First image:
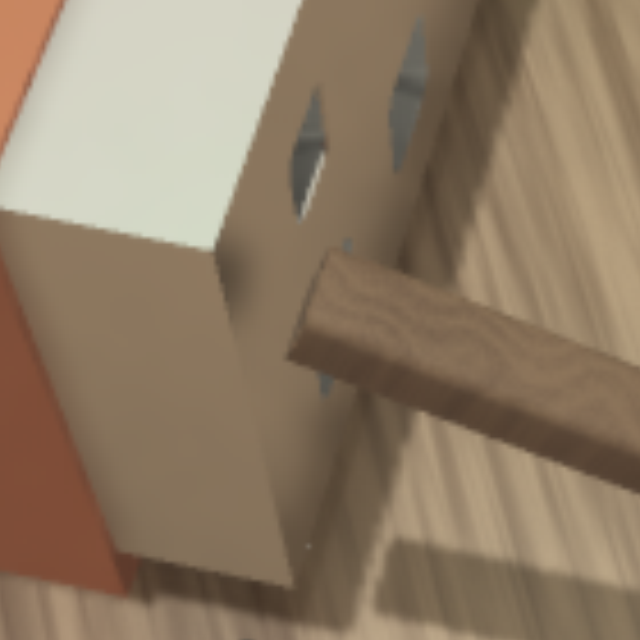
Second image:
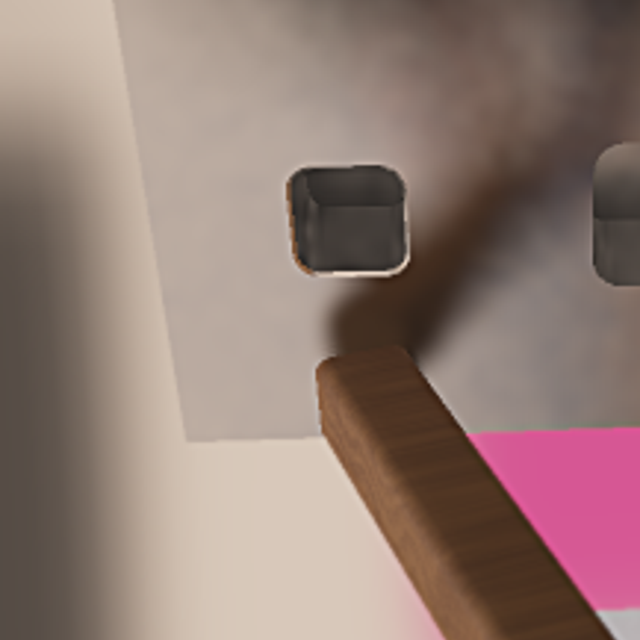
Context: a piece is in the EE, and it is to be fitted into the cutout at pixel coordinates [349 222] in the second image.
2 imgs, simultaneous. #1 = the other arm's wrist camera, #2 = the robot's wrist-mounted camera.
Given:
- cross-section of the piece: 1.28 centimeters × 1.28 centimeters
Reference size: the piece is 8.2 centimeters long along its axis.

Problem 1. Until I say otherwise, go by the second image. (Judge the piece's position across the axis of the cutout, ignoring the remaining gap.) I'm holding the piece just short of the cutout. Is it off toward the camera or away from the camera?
It's off away from the camera.
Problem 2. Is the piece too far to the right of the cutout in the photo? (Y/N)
Y
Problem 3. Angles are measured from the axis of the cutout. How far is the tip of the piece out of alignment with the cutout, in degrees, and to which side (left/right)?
19 degrees, left
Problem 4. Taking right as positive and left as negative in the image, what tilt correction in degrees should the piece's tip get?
19°
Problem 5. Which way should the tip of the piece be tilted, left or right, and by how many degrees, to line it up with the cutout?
Right, 19 degrees
